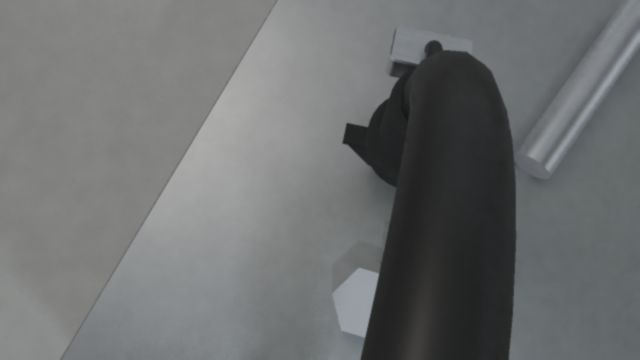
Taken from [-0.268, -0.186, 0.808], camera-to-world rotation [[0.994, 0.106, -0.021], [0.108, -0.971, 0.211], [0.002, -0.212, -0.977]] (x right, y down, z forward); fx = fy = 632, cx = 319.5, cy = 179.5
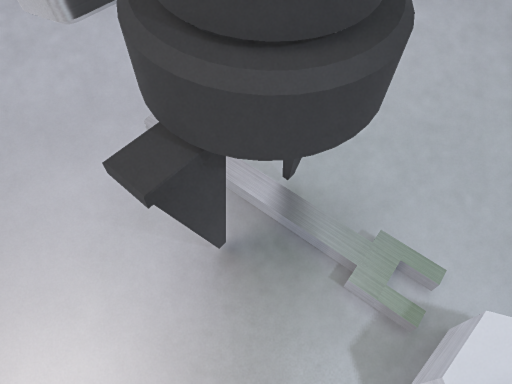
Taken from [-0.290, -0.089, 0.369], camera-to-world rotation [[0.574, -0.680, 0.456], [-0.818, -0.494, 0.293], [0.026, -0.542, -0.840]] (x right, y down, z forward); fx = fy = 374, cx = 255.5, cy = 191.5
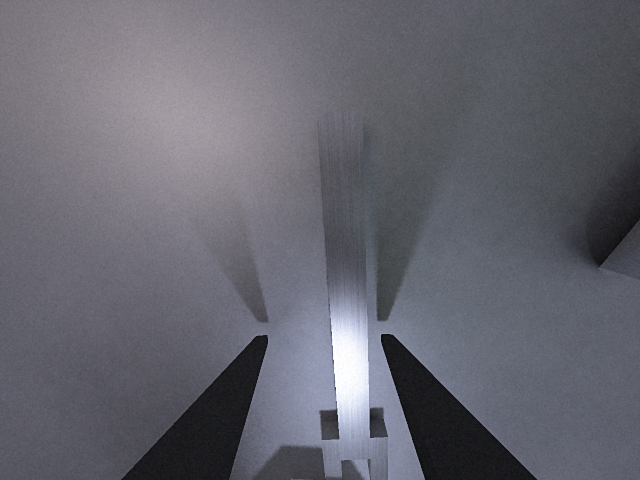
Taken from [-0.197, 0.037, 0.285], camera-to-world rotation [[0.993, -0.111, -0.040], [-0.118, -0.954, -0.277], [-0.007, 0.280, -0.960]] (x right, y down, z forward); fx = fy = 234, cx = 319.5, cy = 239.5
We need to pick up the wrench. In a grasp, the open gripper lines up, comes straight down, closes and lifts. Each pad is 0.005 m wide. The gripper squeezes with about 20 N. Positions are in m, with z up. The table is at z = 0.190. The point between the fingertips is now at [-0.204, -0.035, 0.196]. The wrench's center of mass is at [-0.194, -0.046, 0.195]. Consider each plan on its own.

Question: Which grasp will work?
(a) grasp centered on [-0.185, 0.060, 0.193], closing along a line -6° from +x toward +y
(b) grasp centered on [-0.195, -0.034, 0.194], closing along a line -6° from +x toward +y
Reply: (b)
